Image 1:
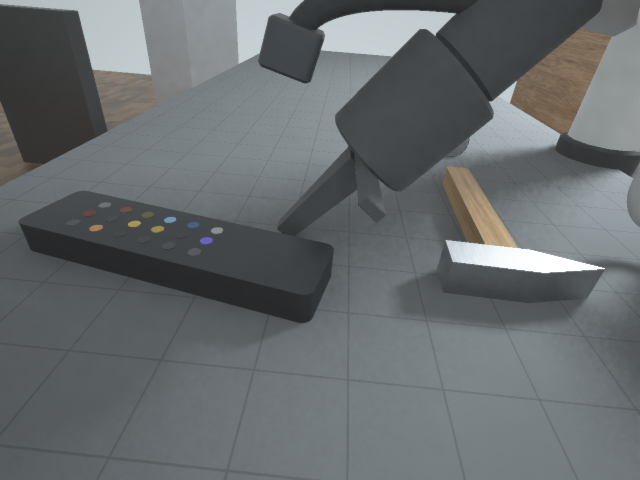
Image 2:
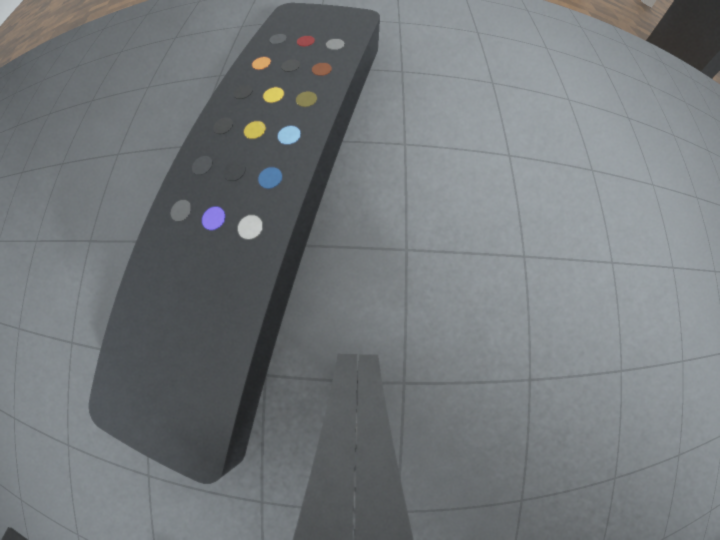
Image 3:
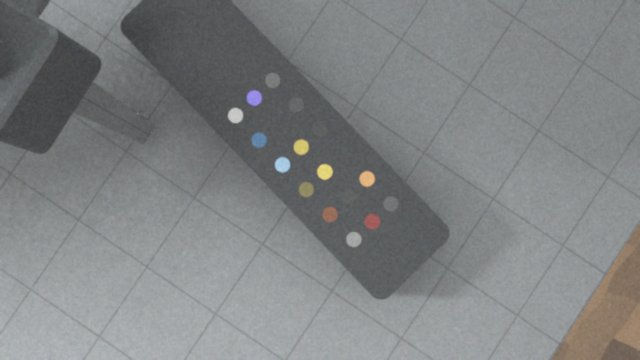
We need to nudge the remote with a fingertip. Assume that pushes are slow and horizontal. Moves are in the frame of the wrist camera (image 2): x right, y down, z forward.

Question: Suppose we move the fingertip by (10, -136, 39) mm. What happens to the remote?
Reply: It slides along with almost no turn.

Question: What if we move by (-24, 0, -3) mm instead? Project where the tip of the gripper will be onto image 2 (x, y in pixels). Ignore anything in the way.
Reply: (273, 369)
